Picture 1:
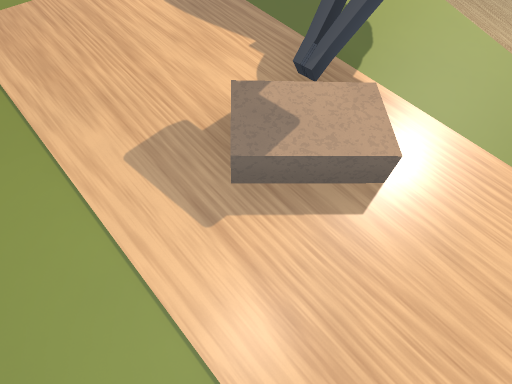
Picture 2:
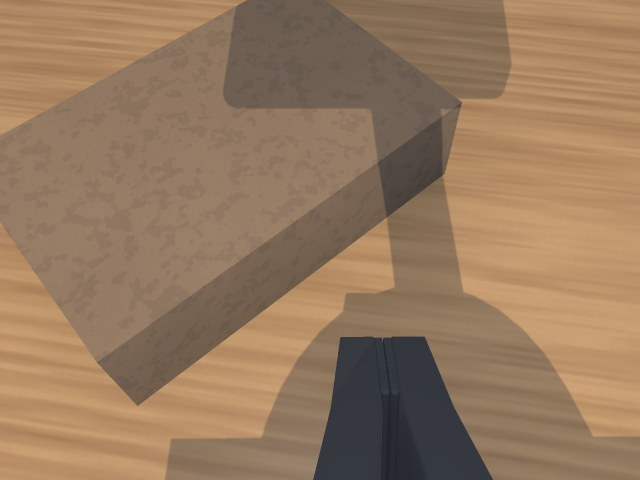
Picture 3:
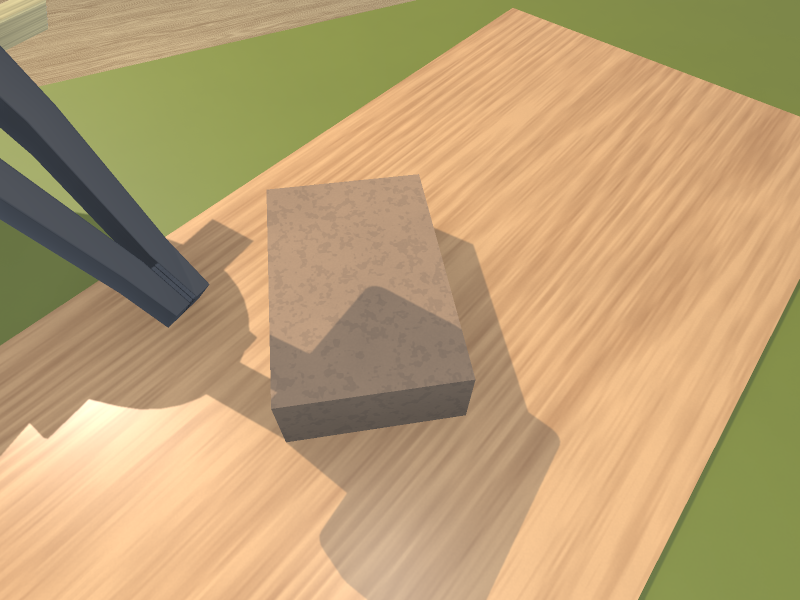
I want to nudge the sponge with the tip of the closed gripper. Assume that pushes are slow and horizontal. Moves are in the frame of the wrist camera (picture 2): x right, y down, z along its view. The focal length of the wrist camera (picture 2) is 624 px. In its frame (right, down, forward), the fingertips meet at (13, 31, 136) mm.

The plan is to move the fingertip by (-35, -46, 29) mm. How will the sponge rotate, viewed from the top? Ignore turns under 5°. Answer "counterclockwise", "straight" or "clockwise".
straight

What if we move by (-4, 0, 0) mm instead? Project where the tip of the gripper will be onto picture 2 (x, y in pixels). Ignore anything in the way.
(362, 382)
